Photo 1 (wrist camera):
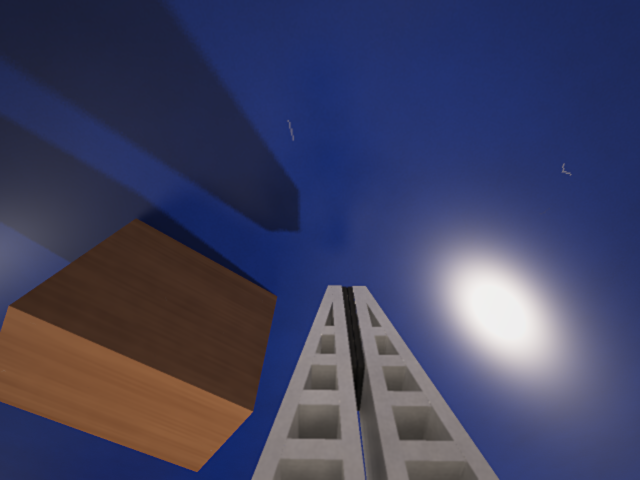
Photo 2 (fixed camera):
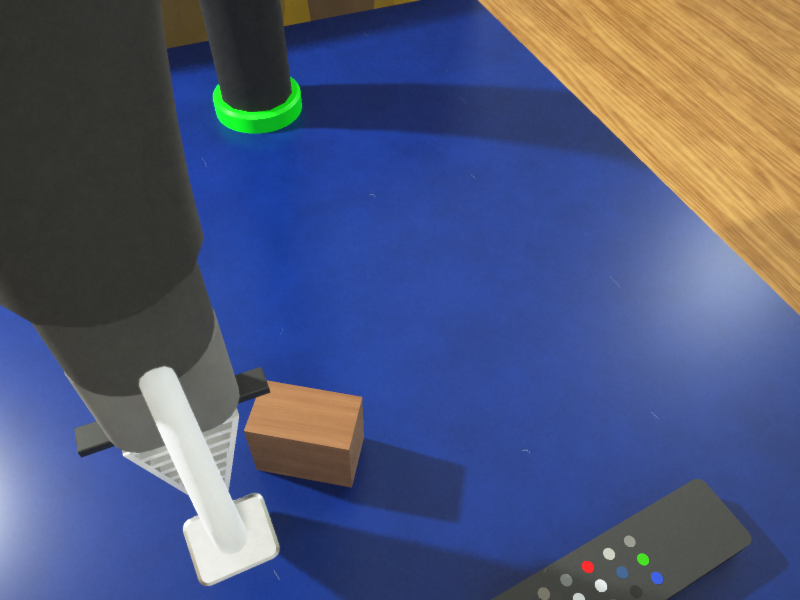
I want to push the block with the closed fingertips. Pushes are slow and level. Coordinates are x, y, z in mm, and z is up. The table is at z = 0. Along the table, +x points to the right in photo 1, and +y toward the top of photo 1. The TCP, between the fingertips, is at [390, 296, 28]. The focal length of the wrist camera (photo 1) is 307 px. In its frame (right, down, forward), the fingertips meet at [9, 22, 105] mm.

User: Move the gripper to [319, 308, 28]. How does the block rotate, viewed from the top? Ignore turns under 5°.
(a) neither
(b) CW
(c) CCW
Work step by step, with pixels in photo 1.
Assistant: The push goes from [345, 305] to [127, 275].
In photo 1, it goes mostly left.
The center of mass is at [163, 333].
The push's line passes above the center of mass.
Pushing left, above the center of mass, turns it counterclockwise.
Answer: c

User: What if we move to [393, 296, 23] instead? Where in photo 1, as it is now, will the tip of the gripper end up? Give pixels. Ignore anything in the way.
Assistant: [351, 297]

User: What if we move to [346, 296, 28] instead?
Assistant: [216, 305]

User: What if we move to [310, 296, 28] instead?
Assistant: [111, 305]
